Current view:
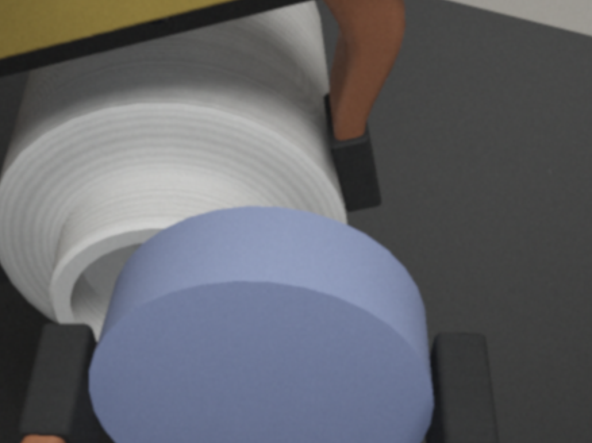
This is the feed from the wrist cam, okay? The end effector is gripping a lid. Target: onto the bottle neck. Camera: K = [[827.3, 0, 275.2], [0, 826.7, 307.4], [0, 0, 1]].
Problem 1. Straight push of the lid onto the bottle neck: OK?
No. Tilt the lid's rear end 6° right and 4° away from the camera, pivoting on its leading end. Shift the lid 18 mm left and 20 mm away from the camera. Then slide it straight on.
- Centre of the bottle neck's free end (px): [169, 310]
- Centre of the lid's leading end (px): [267, 330]
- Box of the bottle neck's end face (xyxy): [53, 228, 281, 377]
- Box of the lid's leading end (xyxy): [111, 205, 425, 426]
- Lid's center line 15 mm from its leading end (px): [260, 397]
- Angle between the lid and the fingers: 10°
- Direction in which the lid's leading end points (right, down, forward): [0.06, -0.70, 0.71]
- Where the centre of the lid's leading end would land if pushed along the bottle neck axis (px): [264, 244]
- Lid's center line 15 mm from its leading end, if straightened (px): [269, 402]
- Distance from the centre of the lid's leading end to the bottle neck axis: 27 mm
